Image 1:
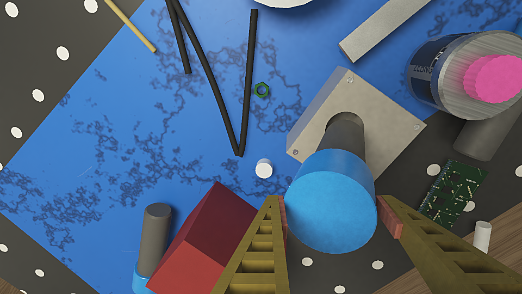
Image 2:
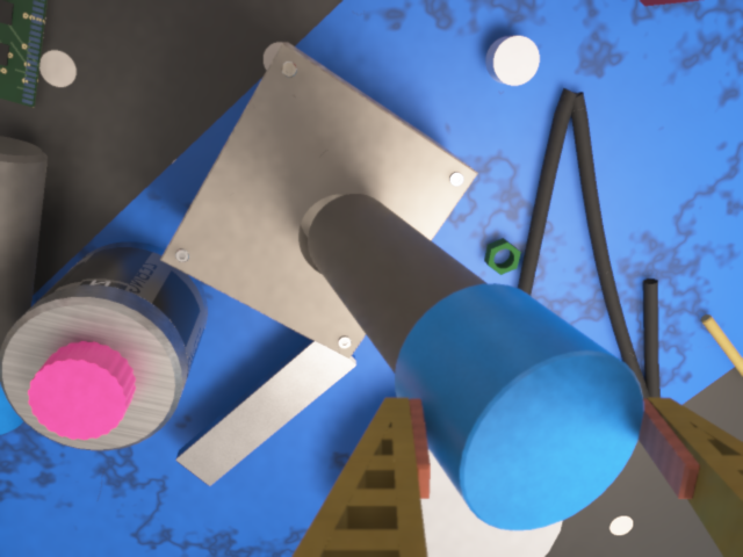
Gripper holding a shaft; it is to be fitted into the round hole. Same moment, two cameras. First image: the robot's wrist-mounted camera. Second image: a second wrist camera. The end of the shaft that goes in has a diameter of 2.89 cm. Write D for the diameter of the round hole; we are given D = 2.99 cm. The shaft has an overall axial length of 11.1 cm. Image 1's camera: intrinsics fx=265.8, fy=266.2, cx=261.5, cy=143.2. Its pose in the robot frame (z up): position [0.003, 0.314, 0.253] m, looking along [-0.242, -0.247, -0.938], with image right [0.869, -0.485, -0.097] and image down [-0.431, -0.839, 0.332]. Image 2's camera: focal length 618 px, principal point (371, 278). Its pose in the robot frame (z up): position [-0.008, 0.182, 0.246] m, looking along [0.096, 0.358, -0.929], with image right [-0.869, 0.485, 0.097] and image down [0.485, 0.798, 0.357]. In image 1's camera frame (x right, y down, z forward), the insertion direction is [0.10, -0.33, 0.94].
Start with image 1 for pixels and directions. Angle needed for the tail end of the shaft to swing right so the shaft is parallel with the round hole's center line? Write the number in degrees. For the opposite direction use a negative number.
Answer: 14
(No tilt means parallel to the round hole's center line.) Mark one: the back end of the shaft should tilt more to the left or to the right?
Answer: right
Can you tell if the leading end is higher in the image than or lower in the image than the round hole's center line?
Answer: Lower
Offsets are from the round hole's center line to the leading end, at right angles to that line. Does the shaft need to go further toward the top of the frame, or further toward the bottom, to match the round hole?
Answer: Further toward the top
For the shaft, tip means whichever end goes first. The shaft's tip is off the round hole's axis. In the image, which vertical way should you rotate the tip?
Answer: Up
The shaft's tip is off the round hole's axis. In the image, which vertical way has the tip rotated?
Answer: Down
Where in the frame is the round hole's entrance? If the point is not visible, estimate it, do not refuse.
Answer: (344, 130)
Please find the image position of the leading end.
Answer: (344, 137)
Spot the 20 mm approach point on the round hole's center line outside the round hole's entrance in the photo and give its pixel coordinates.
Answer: (350, 138)
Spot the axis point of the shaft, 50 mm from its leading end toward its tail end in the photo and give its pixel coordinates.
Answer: (339, 160)
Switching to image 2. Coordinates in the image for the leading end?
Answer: (350, 236)
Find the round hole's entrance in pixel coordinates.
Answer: (343, 237)
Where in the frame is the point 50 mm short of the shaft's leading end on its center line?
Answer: (411, 298)
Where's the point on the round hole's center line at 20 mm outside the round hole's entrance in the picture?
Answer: (346, 257)
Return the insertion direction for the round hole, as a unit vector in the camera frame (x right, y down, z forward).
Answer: [-0.10, -0.36, 0.93]
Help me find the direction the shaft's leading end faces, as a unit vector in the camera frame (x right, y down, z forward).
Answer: [-0.33, -0.37, 0.87]
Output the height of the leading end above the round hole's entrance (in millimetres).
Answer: 8.9 mm
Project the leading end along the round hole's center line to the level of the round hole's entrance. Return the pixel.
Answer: (348, 228)
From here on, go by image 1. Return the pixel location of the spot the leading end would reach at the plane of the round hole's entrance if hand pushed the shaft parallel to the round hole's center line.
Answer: (341, 134)
